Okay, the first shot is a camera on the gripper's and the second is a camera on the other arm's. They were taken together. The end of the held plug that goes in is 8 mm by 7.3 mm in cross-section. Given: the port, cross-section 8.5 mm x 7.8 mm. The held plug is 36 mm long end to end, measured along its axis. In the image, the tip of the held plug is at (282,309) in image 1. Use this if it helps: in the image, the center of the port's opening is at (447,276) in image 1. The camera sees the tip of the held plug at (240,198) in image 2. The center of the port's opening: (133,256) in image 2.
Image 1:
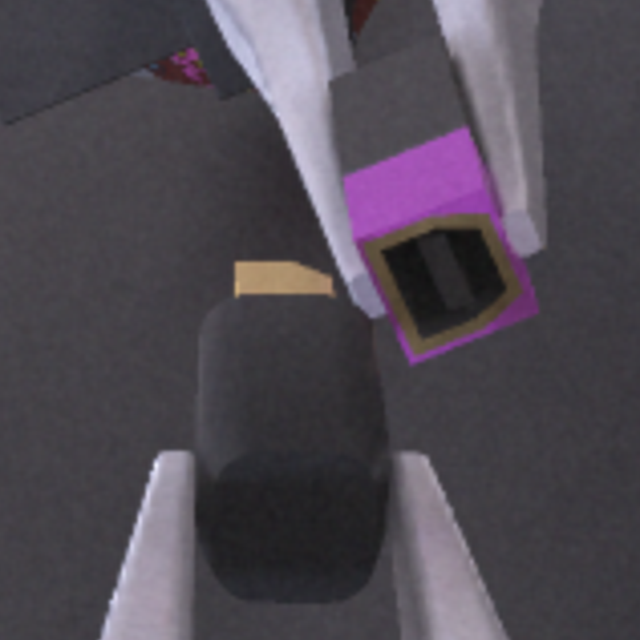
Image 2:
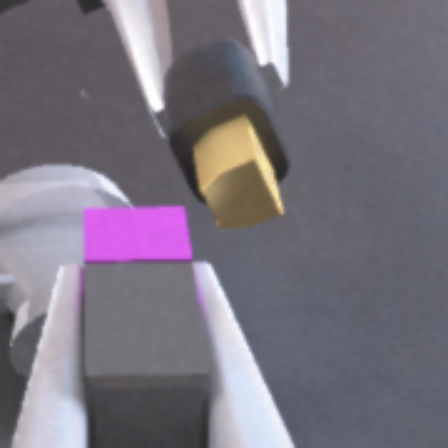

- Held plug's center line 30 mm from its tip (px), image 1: (292,487)
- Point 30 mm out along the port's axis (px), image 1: (490,460)
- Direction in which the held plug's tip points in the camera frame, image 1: [-0.03, -0.27, 0.96]
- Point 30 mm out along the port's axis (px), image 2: (125,154)
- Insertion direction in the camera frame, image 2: [0.02, 0.30, -0.95]
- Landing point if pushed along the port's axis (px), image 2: (244,215)
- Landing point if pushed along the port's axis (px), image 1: (280,284)
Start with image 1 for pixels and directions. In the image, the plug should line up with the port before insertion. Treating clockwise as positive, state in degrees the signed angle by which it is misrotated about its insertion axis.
+24.7°
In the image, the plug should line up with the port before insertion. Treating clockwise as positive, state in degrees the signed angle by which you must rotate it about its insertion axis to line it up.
-24.7°
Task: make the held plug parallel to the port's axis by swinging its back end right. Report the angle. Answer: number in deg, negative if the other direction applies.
0.7
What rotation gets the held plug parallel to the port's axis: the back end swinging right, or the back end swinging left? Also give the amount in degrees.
Right, 0.7 deg
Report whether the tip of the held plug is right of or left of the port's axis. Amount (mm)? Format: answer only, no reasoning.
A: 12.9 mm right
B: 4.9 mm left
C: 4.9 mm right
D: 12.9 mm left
D
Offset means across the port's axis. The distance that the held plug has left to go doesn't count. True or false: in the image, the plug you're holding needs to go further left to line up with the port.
False
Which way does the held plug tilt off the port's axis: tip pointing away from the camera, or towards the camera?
Away
